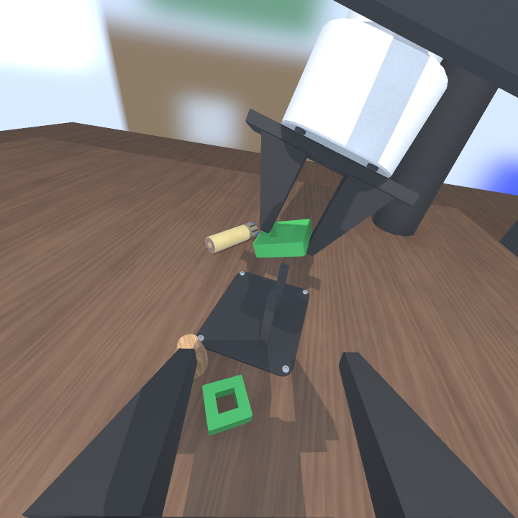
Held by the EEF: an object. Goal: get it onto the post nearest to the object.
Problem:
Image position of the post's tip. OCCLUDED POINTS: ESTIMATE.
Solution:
[273, 292]

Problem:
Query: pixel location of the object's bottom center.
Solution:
[285, 244]

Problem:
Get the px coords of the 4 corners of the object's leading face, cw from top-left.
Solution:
[269, 234], [312, 231], [305, 256], [255, 258]

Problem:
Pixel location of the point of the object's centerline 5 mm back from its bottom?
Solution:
[283, 236]

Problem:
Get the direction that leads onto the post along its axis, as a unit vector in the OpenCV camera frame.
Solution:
[-0.12, 0.79, 0.60]

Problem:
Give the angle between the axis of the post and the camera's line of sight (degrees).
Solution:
46.3

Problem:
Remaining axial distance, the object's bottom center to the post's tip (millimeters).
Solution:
40.2 mm

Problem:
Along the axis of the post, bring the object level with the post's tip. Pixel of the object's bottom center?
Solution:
[275, 294]

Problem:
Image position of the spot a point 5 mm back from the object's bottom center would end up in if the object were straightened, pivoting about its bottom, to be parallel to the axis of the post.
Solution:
[286, 236]

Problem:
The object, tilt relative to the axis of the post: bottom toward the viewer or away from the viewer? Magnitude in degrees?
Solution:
1.7° toward

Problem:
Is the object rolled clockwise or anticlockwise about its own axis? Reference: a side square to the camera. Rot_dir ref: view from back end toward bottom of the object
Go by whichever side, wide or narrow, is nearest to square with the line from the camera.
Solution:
clockwise

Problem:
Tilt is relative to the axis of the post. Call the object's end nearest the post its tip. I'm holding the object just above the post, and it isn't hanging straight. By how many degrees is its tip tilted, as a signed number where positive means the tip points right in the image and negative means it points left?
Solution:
20.1°

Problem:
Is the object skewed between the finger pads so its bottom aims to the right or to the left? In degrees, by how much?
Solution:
34.7° right

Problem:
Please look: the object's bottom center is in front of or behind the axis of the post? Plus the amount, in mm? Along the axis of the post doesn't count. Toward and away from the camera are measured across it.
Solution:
1.4 mm in front

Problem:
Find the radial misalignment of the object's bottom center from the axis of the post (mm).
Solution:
2.0
